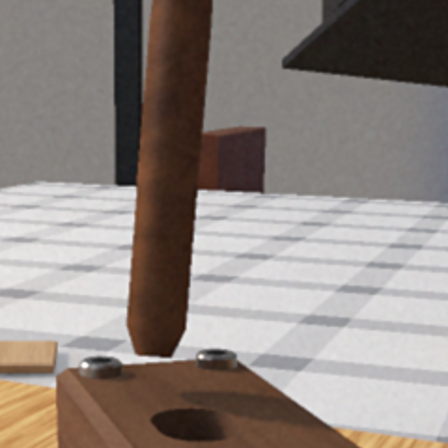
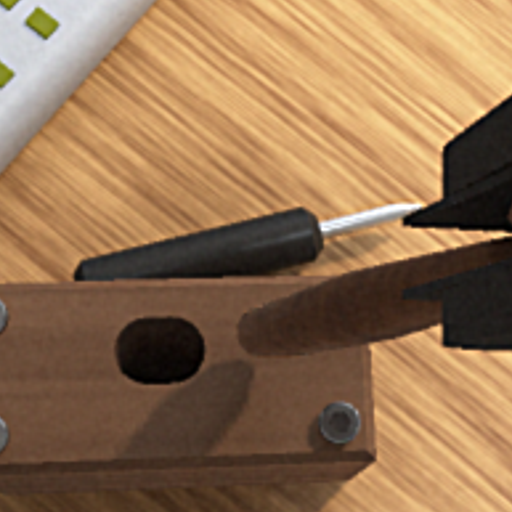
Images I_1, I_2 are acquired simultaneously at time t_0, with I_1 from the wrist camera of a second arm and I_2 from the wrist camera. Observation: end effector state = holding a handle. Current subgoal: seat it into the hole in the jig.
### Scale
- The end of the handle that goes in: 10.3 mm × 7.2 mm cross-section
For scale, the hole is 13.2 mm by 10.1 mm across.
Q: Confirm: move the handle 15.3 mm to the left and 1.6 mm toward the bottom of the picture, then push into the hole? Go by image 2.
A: No. Swing the handle's rear end 13.1 degrees to the left and 7.7 degrees toward the top of the picture, pivoting on its lower end. Then make that move, and guide it straight in.
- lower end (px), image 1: [153, 357]
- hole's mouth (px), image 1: [195, 424]
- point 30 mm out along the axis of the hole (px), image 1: [199, 170]
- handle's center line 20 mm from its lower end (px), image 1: [165, 205]
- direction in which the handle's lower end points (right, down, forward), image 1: [-0.08, 0.99, 0.08]
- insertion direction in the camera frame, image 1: [-0.01, 0.94, 0.33]
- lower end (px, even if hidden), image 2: [265, 334]
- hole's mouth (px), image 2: [159, 350]
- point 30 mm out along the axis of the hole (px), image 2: [143, 299]
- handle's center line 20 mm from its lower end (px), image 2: [306, 323]
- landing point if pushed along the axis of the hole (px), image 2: [264, 341]
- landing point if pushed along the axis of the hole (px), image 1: [153, 390]
